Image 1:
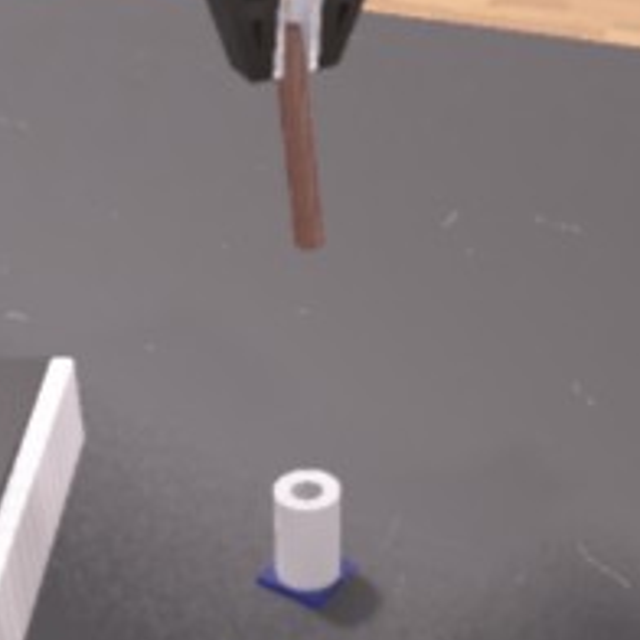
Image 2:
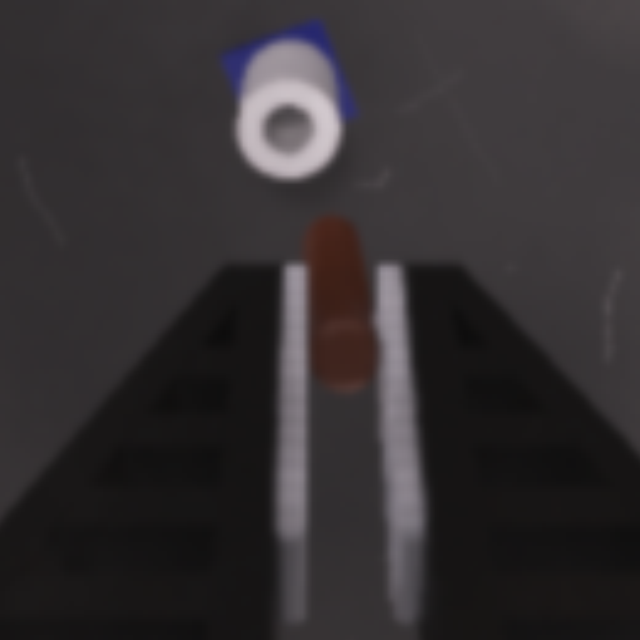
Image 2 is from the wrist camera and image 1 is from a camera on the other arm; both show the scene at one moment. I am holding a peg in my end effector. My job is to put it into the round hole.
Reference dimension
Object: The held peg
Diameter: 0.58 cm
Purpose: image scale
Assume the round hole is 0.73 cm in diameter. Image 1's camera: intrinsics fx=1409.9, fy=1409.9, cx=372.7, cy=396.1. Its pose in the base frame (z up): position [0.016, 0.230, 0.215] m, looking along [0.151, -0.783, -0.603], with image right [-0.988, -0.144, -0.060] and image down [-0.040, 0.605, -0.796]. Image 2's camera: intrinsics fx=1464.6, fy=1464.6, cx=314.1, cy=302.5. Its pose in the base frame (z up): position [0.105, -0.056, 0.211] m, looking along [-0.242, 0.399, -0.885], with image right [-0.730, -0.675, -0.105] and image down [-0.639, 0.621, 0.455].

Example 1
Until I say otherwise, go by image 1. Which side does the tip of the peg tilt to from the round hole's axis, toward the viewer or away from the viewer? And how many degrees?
9° toward
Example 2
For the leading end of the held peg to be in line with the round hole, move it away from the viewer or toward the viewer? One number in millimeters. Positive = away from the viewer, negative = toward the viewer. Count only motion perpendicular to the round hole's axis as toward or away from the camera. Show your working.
Image 1: tip at (310, 246), round hole at (306, 489)
Image 2: tip at (331, 241), round hole at (288, 129)
Let g be the gap along the axis, d the offset away from image 1's camera, and s the offset to the right in image 1
s ≈ 1.6 mm
In image 1 it looks 47.1 mm out along the axis: 0.82 g + 0.58 d = 47.1
In image 2 it looks 11.3 mm out along the axis: 0.31 g - 0.83 d + 0.47 s = 11.3
Solving: g = 52.5 mm, d = 6.9 mm
Final answer: -6.9
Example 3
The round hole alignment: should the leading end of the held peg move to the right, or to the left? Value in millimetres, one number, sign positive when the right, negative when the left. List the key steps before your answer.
Tip at (310, 246), round hole at (306, 489)
Gap along the axis ≈ 52.8 mm
Pushed straight in, it lands at (314, 470)
Its miss has a component of 7.7 px to the right
Scale that way ≈ 4.73 px/mm
Offset = 7.7 / 4.73 = 1.6 mm
Final answer: -1.6
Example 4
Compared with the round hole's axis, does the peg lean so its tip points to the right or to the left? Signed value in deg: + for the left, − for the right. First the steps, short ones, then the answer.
Tip at (310, 246)
30 mm back along its center line: (292, 91)
If it were straight, that would be at (307, 97)
The difference has a component of 14.2 px to the left
At about 5.43 px/mm, that's 14.2 / 5.43 = 2.6 mm
Its tail end leans asin(2.6 / 30) = 5° that way, so its tip points to the right
Final answer: -5
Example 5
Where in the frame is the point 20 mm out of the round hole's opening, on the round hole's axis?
(305, 408)
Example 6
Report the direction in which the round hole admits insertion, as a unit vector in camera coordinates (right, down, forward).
[-0.01, 0.85, 0.52]
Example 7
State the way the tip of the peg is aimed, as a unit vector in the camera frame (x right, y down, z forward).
[0.09, 0.92, 0.39]
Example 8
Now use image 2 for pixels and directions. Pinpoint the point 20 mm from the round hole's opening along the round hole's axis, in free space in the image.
(287, 179)
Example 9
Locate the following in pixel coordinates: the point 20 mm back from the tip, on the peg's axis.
(336, 287)
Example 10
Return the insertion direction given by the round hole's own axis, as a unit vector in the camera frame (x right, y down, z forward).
[-0.01, -0.42, 0.91]
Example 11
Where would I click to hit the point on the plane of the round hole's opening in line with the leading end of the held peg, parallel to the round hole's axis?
(325, 94)
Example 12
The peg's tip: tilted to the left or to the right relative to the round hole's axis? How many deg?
0°
